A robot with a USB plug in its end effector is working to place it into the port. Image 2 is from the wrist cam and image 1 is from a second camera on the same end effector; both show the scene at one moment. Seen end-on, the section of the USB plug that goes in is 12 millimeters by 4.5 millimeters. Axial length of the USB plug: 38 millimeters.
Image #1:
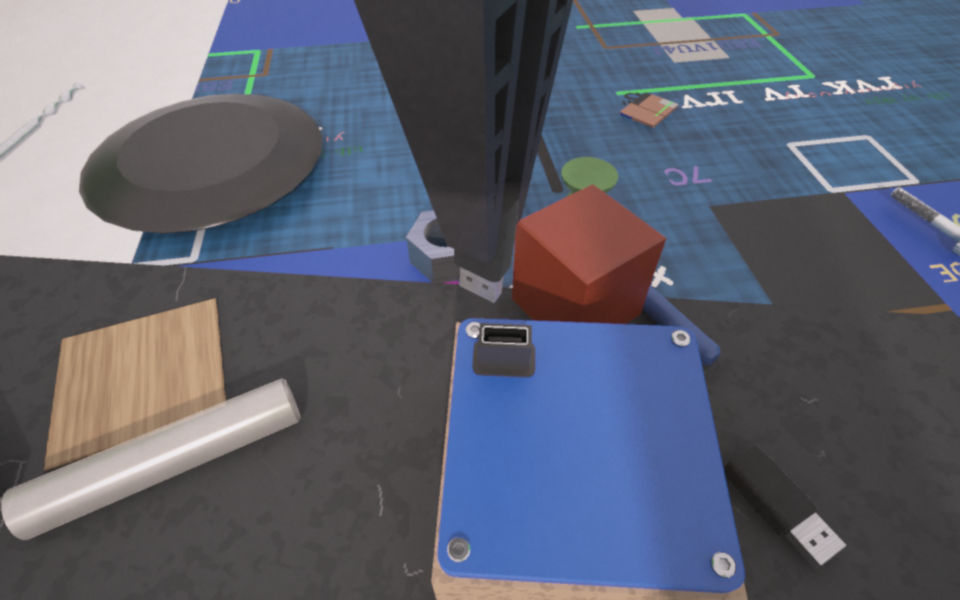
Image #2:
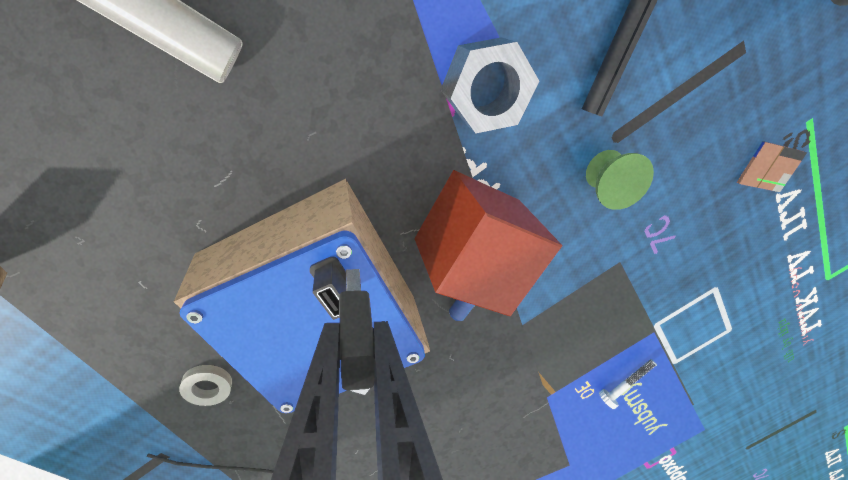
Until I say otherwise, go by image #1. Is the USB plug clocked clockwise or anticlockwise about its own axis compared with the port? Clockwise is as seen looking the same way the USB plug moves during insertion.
clockwise
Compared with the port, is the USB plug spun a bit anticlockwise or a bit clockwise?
clockwise
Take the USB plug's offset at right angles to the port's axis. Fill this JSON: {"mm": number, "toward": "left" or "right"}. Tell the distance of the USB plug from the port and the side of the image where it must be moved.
{"mm": 7.5, "toward": "right"}
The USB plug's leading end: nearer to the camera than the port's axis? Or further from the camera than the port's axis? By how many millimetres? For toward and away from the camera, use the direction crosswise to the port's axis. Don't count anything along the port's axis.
further, 12.6 mm
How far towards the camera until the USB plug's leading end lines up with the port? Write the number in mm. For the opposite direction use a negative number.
12.6
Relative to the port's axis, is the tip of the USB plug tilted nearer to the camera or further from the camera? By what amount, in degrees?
nearer, 0.3 degrees
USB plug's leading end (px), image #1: (480, 289)
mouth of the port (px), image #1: (505, 335)
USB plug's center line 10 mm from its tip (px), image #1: (481, 268)
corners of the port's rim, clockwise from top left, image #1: (483, 326), (527, 328), (527, 343), (482, 342)
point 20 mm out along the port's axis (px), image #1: (507, 294)
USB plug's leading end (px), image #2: (352, 282)
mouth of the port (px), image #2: (332, 302)
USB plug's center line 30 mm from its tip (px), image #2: (356, 351)
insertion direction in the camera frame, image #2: [-0.12, -0.54, 0.83]
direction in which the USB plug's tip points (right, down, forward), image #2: [-0.15, -0.58, 0.80]
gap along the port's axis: 5.1 mm
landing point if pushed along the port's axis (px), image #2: (352, 273)
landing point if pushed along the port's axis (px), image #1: (480, 299)
